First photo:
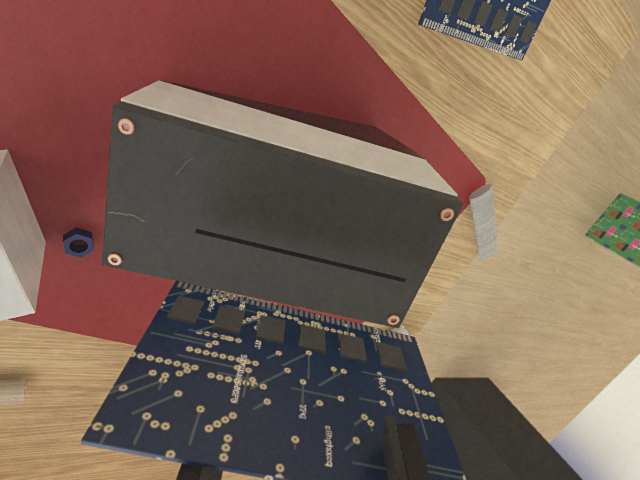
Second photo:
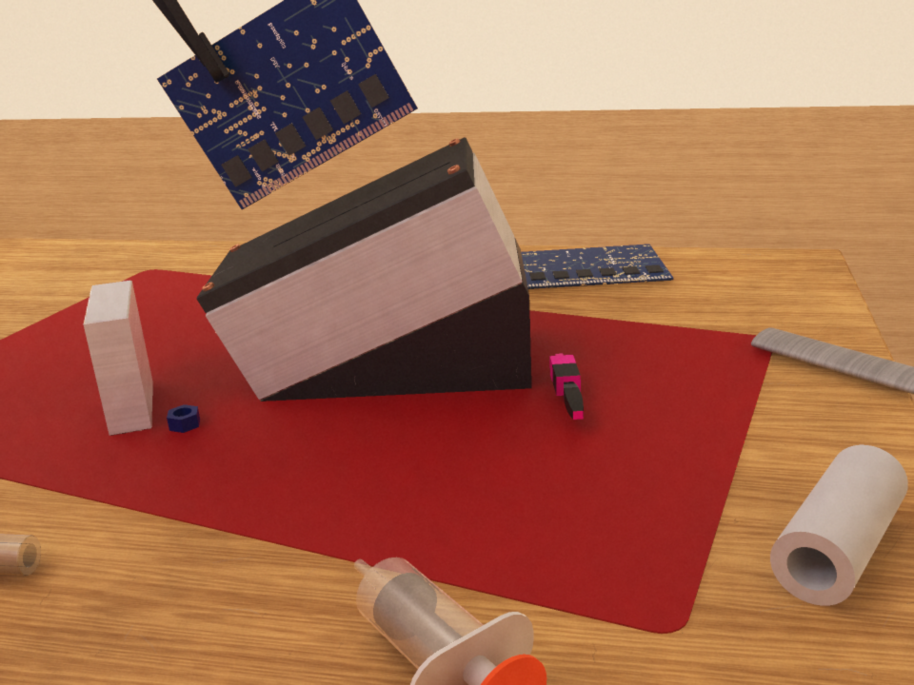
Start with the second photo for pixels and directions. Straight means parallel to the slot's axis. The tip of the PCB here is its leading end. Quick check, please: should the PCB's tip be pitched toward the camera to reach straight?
No
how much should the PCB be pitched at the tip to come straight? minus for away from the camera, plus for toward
-4°
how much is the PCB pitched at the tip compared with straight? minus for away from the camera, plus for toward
+4°
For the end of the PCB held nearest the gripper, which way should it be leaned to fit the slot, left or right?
right
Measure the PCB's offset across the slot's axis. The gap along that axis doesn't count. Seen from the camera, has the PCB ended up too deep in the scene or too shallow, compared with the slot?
Too shallow
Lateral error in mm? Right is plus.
-2.7 mm
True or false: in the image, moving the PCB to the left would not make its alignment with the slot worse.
False
